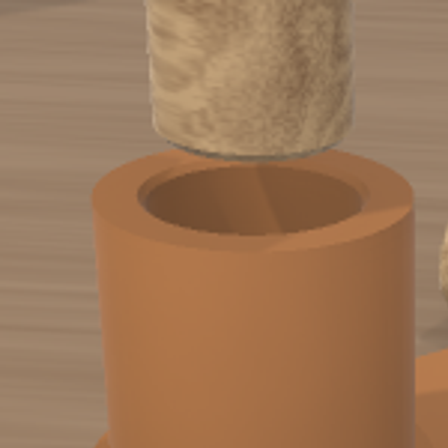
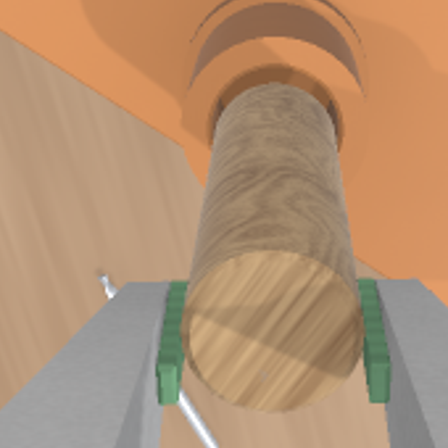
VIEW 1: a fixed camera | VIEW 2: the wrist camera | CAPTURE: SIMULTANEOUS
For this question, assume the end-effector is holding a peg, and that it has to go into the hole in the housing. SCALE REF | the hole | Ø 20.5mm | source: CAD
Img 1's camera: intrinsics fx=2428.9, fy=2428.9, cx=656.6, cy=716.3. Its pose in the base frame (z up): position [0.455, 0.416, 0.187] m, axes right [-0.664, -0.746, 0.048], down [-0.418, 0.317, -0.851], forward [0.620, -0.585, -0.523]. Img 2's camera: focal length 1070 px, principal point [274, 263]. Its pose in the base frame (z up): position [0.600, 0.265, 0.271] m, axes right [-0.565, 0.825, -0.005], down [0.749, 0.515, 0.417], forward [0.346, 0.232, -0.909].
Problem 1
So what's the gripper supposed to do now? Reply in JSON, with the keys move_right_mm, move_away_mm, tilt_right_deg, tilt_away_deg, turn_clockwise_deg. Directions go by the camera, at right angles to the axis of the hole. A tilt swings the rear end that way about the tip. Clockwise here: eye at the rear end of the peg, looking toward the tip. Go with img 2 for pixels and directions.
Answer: {"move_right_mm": 0.0, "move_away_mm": 0.3, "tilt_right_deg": 0, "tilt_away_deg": 0, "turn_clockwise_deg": 0}
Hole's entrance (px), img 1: [254, 194]
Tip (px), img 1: [255, 132]
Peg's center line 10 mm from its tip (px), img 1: [251, 26]
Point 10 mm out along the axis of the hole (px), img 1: [250, 90]
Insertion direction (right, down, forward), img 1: [-0.05, 0.85, 0.52]
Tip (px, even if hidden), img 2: [275, 140]
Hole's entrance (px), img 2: [275, 131]
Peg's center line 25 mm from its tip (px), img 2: [274, 199]
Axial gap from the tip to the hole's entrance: 6.0 mm
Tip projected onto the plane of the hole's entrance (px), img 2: [275, 129]
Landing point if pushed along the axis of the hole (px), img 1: [257, 194]
